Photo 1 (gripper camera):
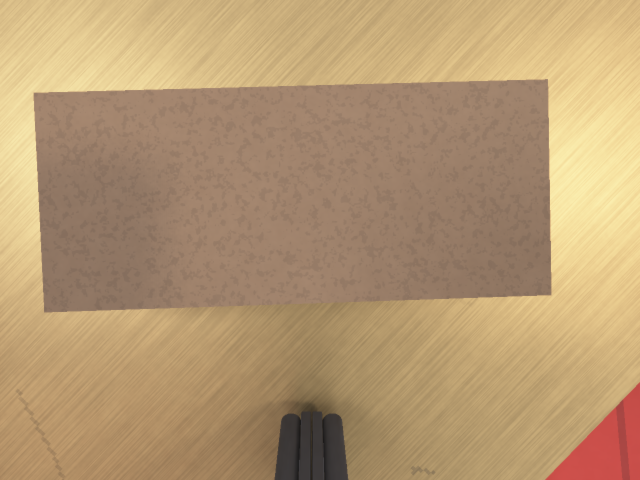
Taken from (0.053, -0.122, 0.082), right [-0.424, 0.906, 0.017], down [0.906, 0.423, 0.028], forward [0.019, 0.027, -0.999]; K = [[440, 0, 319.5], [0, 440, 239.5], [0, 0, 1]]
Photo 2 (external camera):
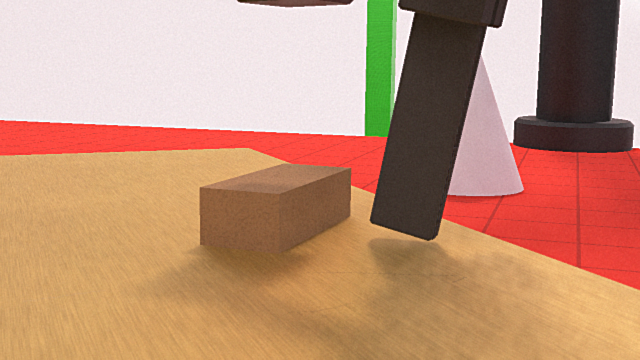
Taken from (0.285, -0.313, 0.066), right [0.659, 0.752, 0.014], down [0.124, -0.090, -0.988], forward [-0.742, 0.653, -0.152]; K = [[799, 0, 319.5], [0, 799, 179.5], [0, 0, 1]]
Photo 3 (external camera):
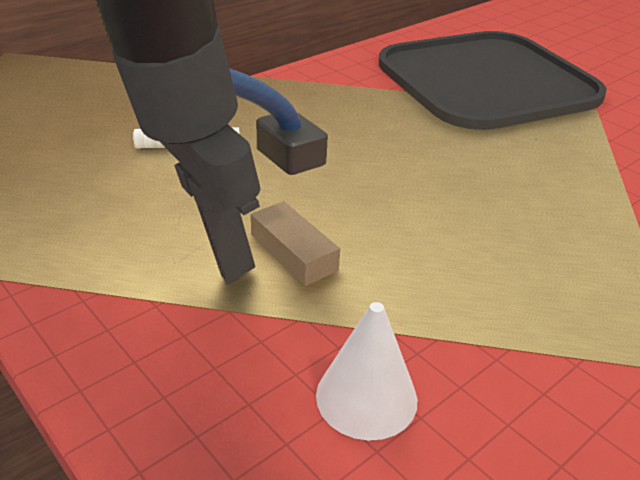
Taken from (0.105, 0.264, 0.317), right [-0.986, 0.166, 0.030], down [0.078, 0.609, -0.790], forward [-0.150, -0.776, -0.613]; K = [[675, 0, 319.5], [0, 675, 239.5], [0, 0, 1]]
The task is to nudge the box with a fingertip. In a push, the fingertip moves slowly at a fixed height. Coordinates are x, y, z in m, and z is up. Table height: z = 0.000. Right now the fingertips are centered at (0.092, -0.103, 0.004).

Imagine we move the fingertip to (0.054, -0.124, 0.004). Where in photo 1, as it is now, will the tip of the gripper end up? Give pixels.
(300, 226)

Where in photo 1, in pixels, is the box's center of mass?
(298, 200)

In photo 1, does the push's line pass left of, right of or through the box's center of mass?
Through it

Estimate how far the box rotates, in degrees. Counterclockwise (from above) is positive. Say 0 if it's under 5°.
0
